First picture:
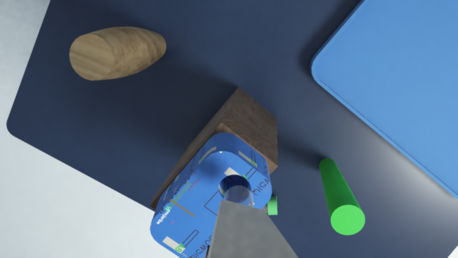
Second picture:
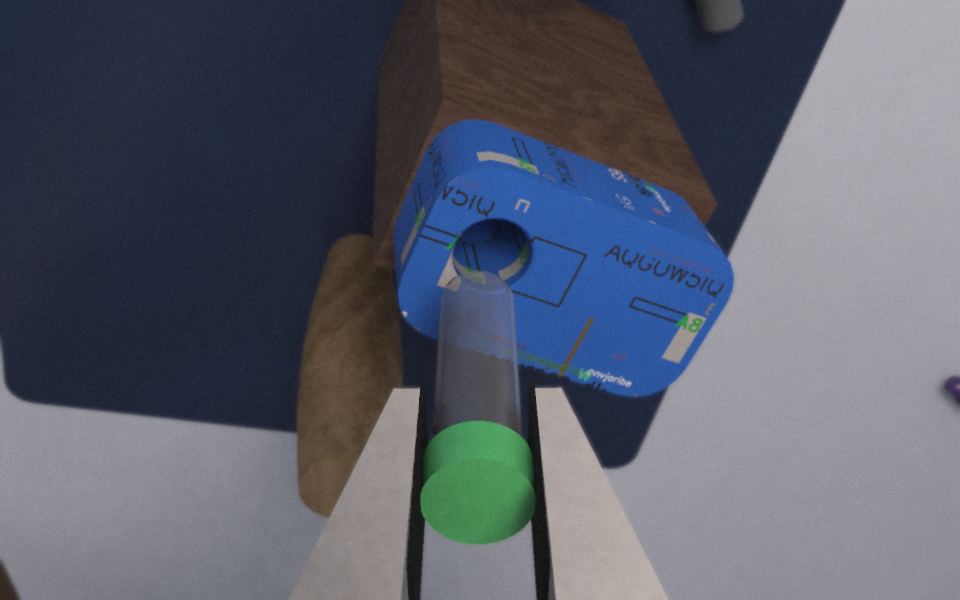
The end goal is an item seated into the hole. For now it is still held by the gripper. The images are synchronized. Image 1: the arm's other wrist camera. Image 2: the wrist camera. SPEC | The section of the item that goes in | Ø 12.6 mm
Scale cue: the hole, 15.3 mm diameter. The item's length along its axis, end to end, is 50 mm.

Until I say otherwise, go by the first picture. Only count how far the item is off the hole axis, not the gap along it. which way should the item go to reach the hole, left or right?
left
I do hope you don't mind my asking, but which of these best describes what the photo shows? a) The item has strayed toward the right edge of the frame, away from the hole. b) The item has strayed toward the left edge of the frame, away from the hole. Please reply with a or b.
a
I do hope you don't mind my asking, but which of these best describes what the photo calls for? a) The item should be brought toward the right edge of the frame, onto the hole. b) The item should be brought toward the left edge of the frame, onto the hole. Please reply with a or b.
b
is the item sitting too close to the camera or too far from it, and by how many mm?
too close to the camera, 4.5 mm
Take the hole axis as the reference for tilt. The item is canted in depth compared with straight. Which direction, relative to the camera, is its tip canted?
Away from the camera
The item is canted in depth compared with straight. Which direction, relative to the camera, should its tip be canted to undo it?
Toward the camera
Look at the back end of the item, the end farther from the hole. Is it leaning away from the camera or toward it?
Toward it
